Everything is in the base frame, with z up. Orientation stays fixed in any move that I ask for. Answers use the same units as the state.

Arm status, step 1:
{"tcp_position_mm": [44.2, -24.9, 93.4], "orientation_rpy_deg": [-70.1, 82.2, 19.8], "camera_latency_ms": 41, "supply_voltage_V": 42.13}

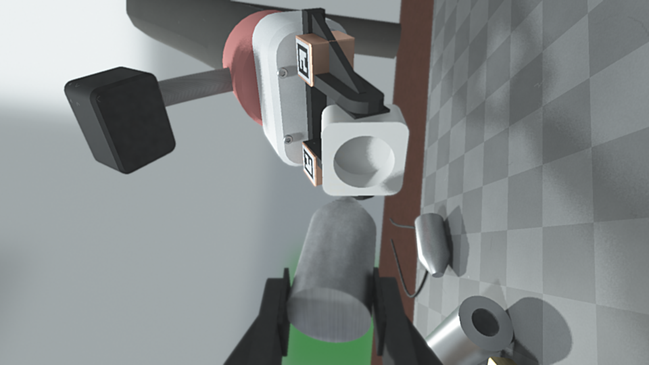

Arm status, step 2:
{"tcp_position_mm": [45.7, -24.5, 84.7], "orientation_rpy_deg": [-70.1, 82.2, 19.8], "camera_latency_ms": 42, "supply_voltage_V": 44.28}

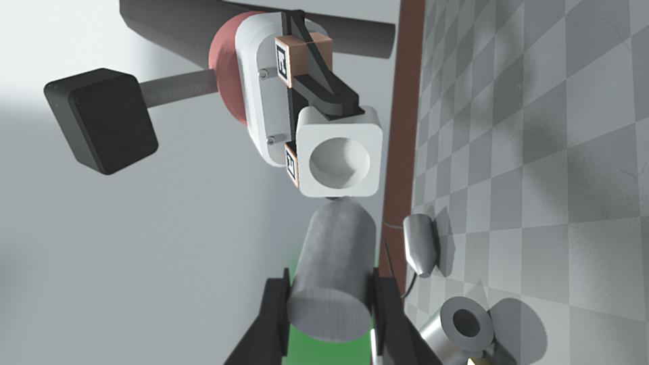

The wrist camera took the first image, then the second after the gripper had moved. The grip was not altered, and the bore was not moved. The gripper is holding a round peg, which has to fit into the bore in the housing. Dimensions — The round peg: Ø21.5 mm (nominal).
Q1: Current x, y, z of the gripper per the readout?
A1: [45.7, -24.5, 84.7]

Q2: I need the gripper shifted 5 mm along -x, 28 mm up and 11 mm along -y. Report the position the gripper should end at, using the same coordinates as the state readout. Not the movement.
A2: [40.7, -35.5, 112.7]

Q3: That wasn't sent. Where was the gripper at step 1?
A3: [44.2, -24.9, 93.4]
